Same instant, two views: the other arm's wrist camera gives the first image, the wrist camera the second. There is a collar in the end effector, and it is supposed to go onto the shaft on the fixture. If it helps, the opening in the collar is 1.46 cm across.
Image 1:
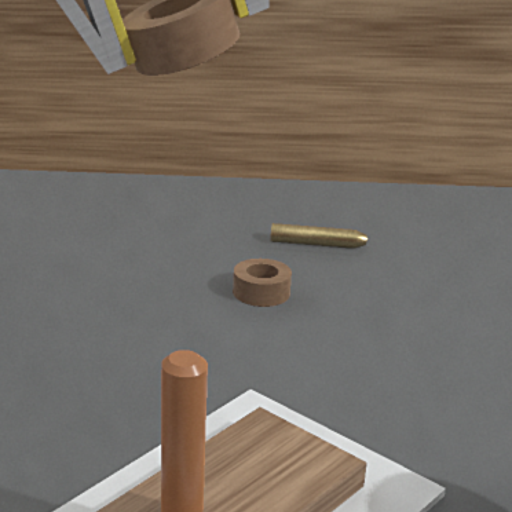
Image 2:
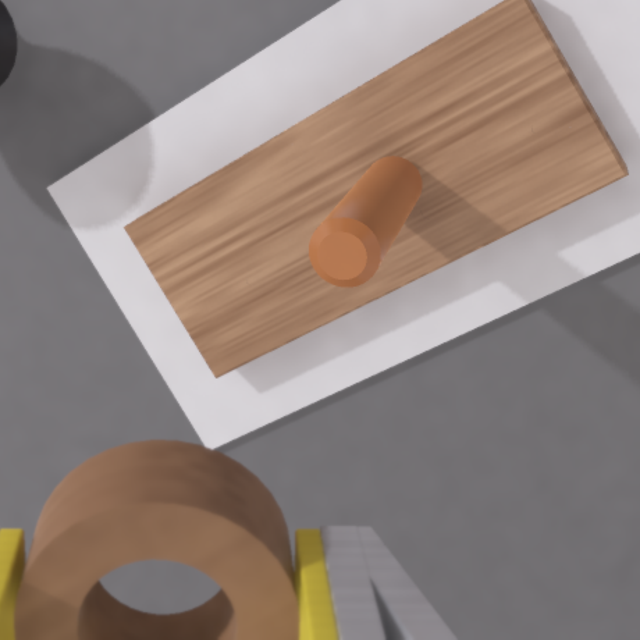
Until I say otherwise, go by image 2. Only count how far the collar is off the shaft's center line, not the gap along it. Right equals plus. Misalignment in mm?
-1.4 mm
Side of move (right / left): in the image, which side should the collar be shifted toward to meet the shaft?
Right
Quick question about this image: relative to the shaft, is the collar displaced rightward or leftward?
It's displaced leftward.
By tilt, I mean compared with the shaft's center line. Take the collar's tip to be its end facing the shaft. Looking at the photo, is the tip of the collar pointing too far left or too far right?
It's pointing too far left.
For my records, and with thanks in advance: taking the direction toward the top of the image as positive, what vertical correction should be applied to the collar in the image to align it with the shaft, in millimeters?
+7.5 mm
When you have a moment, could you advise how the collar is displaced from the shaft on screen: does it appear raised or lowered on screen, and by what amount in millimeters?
Lowered, 7.5 mm
